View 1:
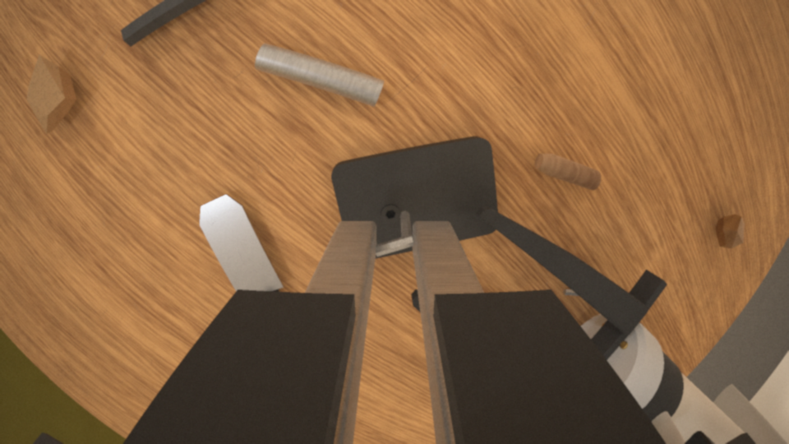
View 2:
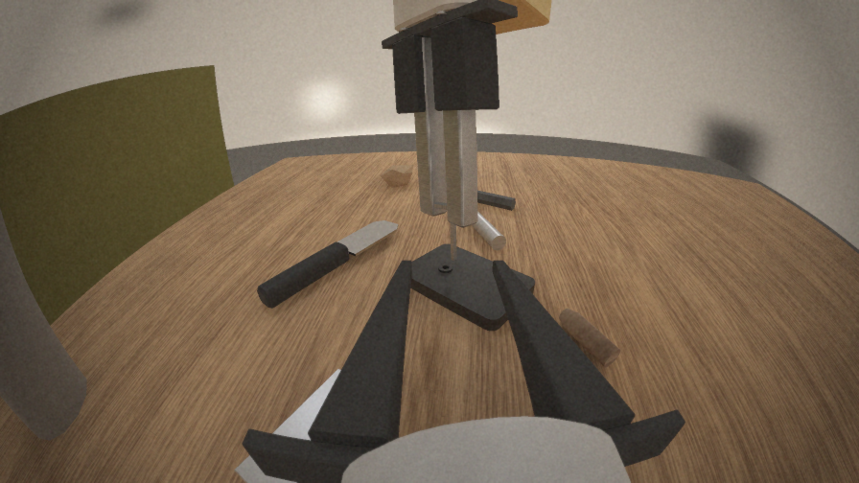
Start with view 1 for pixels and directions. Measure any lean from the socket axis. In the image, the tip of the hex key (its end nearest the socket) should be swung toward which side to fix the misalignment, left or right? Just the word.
left
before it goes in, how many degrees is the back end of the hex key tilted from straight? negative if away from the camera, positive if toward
+4°
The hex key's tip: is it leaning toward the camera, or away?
away
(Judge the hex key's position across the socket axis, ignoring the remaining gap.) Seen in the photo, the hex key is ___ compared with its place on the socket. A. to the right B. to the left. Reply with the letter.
A
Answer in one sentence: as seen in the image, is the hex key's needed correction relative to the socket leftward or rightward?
Its needed correction is leftward.
